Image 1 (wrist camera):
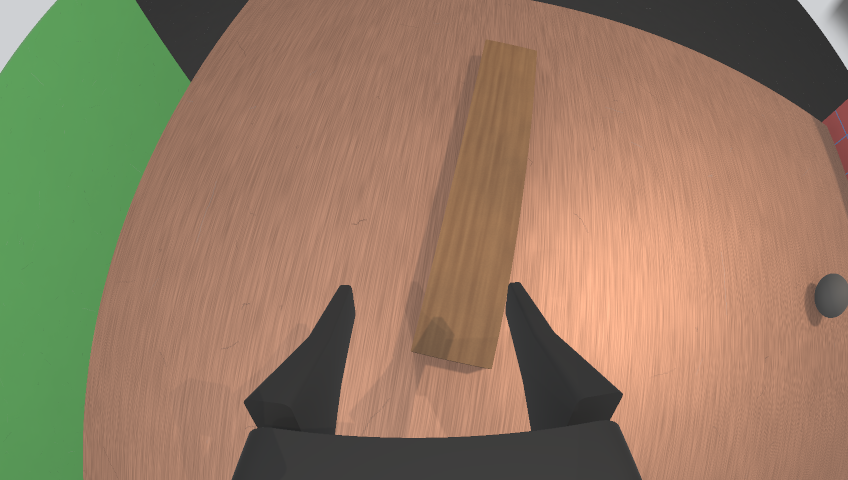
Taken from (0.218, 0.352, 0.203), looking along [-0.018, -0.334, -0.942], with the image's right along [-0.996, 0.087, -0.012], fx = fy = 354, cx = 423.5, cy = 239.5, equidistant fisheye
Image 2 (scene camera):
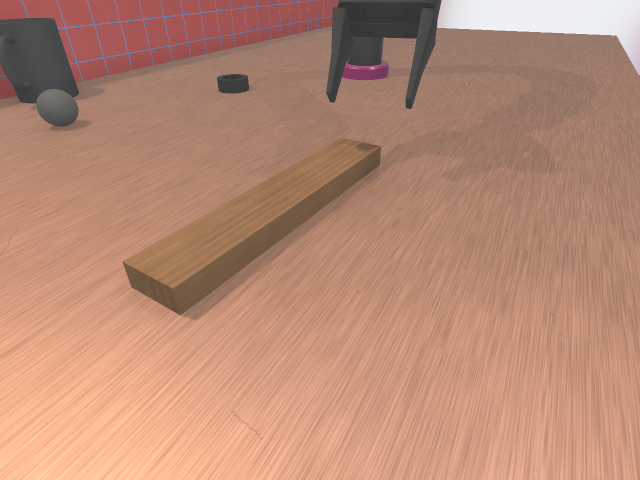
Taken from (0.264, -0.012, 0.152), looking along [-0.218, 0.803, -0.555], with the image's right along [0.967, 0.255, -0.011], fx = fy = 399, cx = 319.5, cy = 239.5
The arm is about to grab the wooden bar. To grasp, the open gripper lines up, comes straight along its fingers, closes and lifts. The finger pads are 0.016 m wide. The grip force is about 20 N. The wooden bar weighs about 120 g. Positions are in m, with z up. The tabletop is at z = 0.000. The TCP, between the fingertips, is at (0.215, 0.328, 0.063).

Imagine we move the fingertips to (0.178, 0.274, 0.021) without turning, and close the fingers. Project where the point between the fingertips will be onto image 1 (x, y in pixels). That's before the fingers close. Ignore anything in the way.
(485, 210)

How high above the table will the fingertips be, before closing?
0.021 m

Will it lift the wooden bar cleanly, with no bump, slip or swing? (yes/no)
yes
